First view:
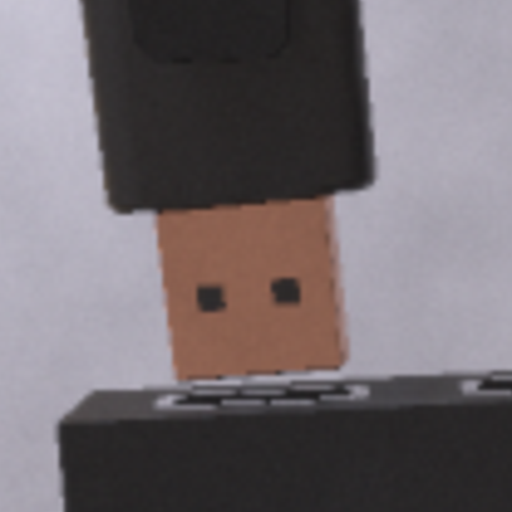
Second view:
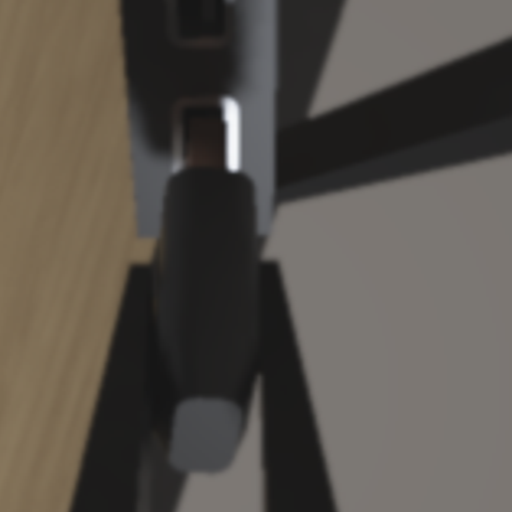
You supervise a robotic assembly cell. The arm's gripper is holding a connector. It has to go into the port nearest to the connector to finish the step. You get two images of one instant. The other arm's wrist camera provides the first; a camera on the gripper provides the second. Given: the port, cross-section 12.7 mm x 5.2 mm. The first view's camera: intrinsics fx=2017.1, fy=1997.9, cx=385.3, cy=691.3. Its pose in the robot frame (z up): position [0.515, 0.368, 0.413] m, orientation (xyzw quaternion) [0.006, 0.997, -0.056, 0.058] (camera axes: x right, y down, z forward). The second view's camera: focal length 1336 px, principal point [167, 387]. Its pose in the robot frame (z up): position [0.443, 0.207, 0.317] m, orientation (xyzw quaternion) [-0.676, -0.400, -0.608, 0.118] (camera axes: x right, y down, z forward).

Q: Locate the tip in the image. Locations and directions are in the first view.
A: [263, 372]

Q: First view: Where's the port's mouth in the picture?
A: [263, 397]

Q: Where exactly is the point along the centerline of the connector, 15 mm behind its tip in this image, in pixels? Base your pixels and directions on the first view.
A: [239, 156]

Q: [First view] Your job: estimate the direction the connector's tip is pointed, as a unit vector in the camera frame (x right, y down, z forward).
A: [0.10, 0.96, 0.27]

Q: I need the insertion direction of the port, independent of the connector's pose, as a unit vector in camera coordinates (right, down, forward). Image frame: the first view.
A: [0.05, 0.96, 0.27]

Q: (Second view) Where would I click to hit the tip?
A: [205, 157]

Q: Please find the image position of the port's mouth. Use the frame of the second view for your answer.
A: [204, 150]

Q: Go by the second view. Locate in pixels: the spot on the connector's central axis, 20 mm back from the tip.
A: [205, 276]

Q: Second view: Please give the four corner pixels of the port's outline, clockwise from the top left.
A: [180, 105], [226, 104], [227, 191], [184, 192]

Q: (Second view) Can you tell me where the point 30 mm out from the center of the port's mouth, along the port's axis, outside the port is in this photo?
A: [204, 324]

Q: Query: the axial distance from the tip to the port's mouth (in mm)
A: 1.8

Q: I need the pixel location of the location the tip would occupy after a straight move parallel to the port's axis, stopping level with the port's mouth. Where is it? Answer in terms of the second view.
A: [205, 148]

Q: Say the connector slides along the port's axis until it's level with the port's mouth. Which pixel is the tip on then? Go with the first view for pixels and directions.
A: [265, 397]

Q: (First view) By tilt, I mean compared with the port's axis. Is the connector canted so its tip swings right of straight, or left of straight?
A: Right

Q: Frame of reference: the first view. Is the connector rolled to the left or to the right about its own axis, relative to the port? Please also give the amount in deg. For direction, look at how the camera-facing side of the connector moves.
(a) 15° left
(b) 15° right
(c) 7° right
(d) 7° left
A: d

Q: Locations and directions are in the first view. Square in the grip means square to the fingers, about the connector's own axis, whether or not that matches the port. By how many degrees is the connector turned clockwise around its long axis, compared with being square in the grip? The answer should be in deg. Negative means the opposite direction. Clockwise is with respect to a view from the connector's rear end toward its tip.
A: 7

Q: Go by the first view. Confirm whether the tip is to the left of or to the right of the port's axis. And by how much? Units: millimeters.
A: 0.2 mm right

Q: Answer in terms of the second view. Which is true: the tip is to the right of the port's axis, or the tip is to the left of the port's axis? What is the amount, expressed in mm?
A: 0.1 mm right

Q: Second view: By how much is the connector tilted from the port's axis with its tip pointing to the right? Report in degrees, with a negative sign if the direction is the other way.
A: 0

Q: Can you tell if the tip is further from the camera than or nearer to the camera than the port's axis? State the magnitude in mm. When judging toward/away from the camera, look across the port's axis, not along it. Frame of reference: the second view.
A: 0.2 mm nearer
